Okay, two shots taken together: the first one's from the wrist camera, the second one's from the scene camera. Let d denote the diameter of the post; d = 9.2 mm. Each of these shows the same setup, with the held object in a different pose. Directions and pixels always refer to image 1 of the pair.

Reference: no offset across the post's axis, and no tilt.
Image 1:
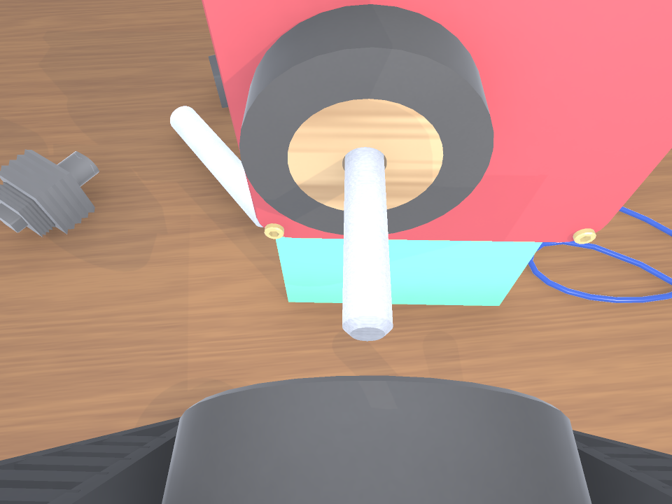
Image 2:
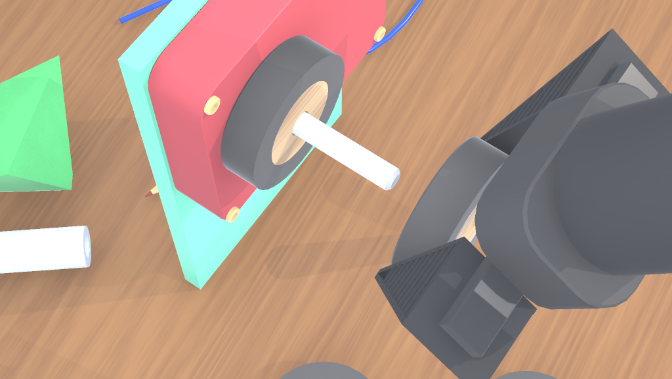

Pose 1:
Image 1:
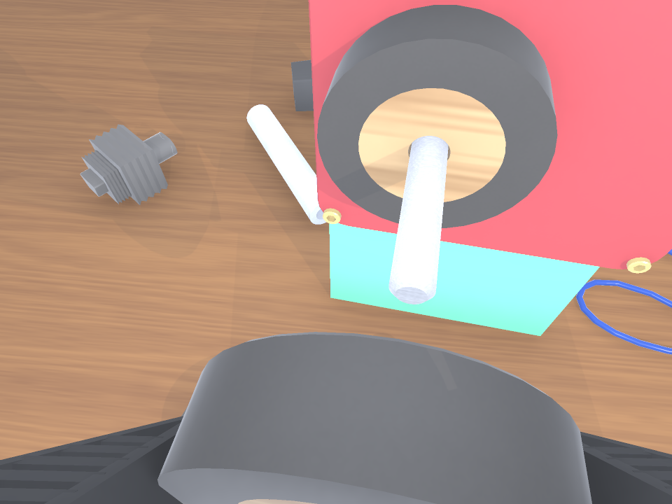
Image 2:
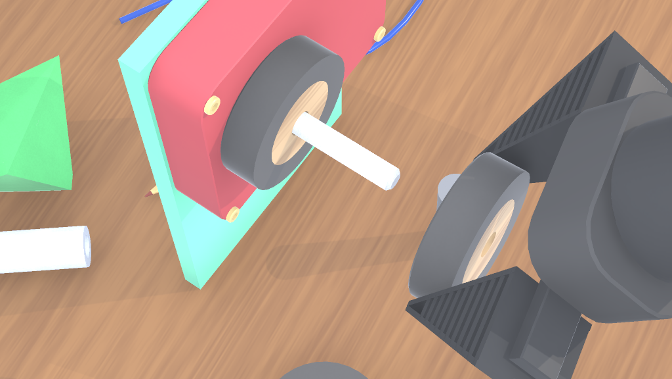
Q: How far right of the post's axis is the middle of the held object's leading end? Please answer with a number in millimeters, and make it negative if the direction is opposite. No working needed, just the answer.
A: -2.8

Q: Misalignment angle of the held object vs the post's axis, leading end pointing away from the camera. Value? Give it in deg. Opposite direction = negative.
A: +3.5

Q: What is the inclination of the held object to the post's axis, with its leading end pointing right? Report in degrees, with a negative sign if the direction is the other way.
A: -1.3
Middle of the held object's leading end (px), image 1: (377, 424)
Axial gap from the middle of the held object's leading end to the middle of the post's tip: 25.3 mm
